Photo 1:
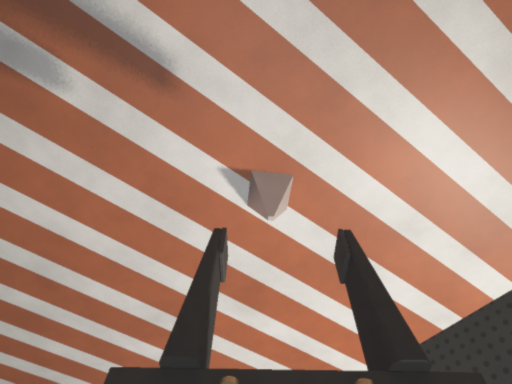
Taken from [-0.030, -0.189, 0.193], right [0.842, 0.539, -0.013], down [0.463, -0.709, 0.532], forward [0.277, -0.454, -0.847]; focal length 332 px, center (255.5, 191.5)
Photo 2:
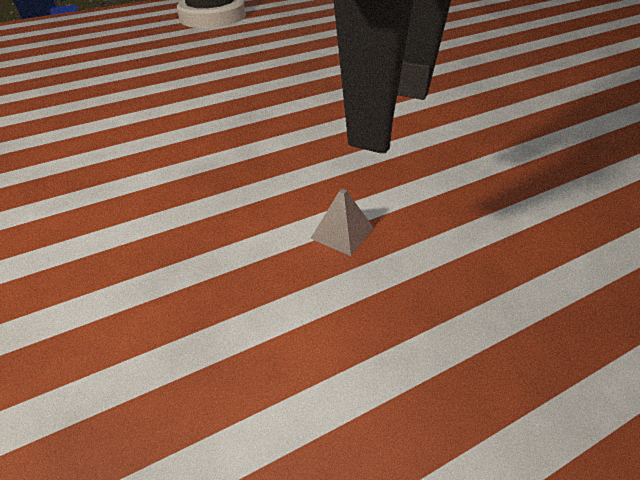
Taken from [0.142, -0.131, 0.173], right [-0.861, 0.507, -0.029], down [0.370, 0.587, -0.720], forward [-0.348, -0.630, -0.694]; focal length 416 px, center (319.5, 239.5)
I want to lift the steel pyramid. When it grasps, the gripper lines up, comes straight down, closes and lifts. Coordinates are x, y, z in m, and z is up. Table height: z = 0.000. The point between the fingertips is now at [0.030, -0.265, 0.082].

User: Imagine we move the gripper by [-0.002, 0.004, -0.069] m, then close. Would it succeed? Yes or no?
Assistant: No

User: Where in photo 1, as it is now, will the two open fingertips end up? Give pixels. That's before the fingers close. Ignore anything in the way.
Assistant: [237, 160] and [315, 161]

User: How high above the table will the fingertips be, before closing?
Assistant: 0.013 m
